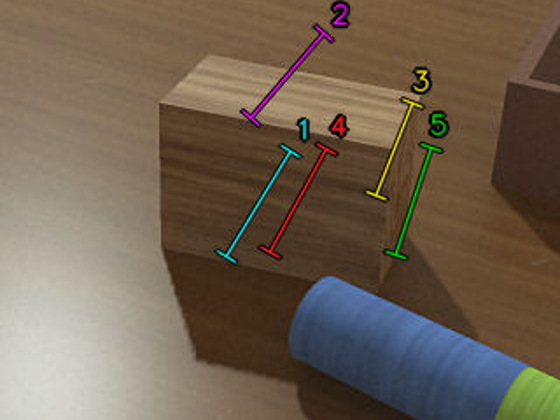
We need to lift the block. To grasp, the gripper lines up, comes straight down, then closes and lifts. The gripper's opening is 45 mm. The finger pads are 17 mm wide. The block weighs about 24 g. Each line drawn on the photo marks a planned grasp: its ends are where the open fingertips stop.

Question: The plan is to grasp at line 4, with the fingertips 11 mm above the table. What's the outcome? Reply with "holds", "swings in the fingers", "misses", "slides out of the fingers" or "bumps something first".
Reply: holds
